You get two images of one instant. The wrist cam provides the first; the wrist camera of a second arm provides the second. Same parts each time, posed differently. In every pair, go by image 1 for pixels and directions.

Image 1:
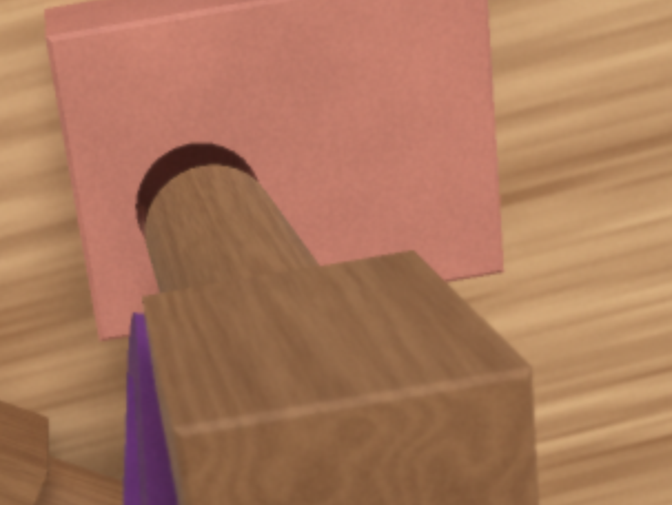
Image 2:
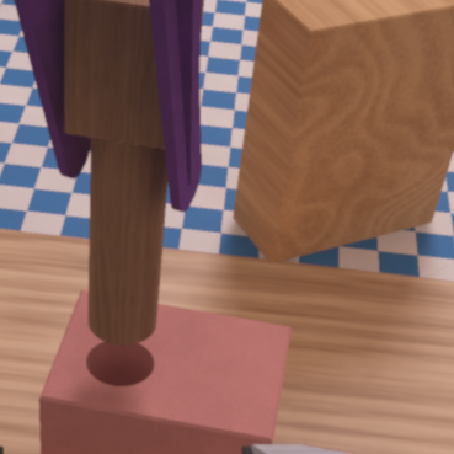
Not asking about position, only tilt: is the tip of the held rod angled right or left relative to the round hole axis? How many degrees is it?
0°
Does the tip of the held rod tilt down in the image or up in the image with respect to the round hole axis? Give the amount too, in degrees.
0°
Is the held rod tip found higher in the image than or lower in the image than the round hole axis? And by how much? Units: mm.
0.0 mm
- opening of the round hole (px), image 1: (199, 205)
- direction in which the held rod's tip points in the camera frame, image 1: [-0.06, -0.35, 0.94]

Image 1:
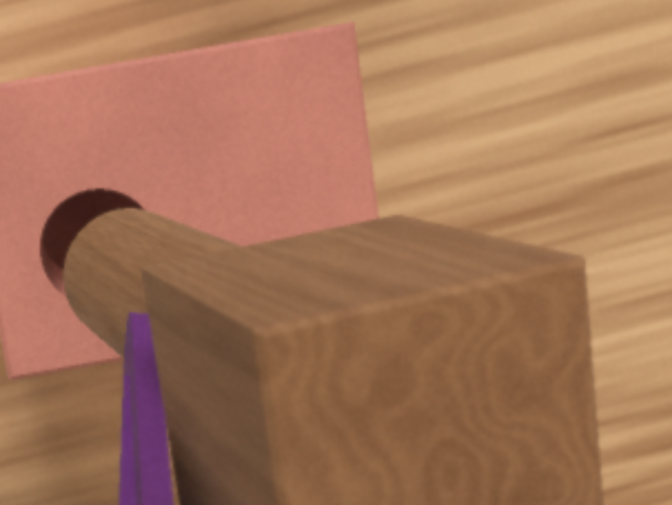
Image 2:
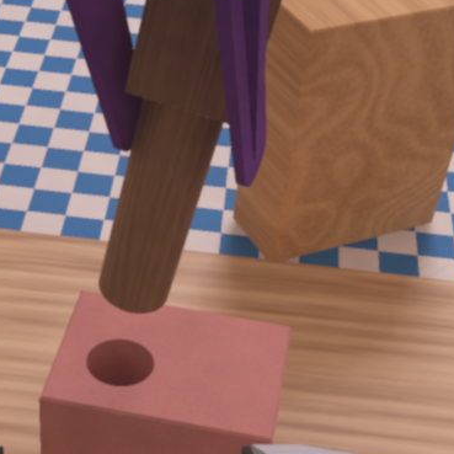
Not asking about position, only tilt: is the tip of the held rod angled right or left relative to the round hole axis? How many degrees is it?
left, 10°
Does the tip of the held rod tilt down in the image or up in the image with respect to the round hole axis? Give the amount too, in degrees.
0°
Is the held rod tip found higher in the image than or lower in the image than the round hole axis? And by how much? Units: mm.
lower, 0.2 mm
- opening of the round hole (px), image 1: (99, 248)
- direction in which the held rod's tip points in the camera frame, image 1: [-0.23, -0.21, 0.95]
